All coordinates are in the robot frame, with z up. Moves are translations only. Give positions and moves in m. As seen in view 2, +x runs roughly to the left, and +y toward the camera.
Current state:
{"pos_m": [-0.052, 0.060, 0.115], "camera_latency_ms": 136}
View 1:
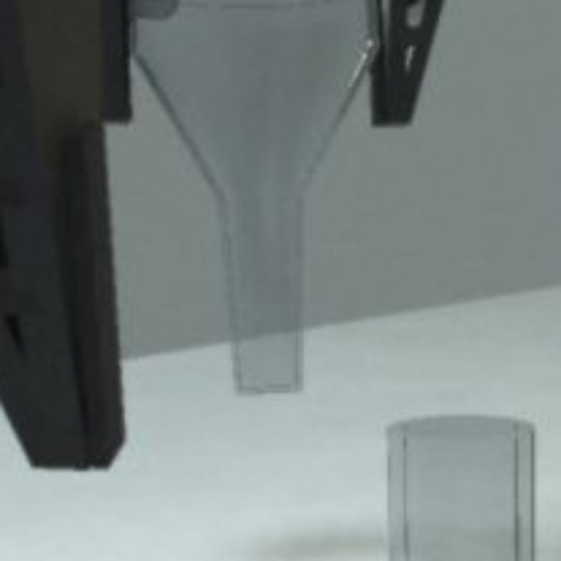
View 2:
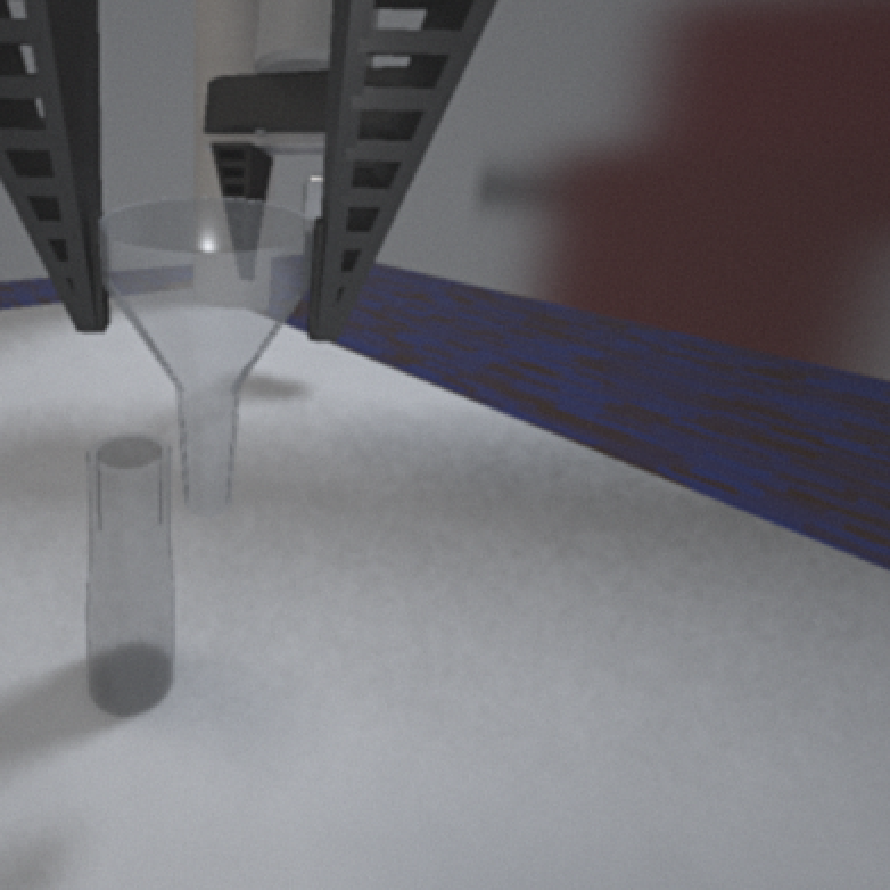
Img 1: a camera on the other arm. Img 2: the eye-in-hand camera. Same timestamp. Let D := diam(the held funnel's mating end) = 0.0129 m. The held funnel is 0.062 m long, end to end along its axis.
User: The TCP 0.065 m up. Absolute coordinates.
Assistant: [-0.052, 0.060, 0.180]
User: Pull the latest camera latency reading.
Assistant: 136 ms
